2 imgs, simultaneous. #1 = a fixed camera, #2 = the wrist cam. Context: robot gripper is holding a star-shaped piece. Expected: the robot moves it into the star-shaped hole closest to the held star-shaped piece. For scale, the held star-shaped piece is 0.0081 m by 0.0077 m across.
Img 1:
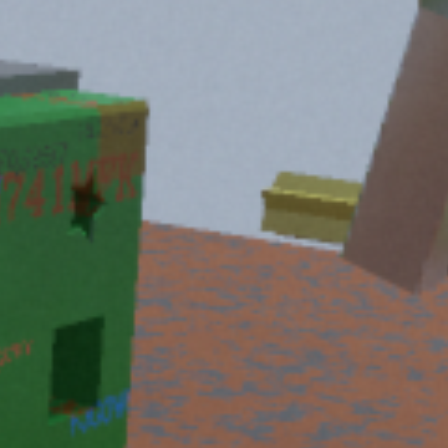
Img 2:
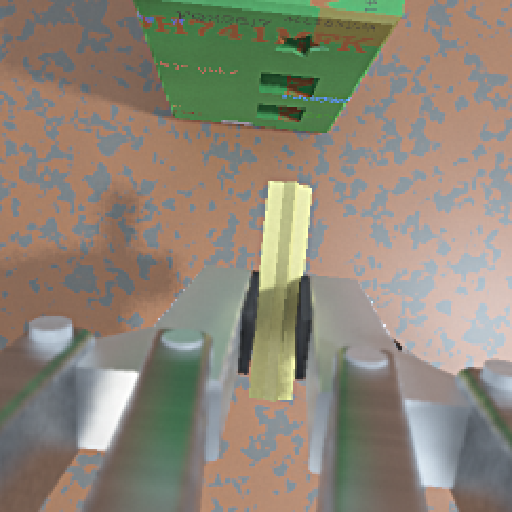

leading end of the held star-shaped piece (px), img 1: (273,204)
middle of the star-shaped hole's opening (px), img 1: (87,207)
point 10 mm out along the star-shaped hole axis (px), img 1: (154,218)
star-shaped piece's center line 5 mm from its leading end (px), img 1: (309,210)
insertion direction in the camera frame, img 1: [-0.86, -0.08, 0.51]
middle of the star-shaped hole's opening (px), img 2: (299,45)
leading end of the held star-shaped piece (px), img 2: (288,185)
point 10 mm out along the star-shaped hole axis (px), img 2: (294,99)
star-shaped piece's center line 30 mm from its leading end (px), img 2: (272,351)
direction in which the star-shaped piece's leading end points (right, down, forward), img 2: [0.09, -1.00, -0.01]
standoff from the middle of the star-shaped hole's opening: 27 mm
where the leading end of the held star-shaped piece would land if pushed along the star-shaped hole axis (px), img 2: (301,36)
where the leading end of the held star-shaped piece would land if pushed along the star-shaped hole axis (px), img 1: (89,176)
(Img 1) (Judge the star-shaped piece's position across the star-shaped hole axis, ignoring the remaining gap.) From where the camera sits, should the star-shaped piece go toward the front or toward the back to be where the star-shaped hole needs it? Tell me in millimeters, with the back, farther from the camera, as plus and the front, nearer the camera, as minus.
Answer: +1 mm
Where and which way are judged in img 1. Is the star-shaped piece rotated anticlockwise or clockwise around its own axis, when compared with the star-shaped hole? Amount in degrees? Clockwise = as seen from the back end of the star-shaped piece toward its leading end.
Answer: anticlockwise, 5 degrees
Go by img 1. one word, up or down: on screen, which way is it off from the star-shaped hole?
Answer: up
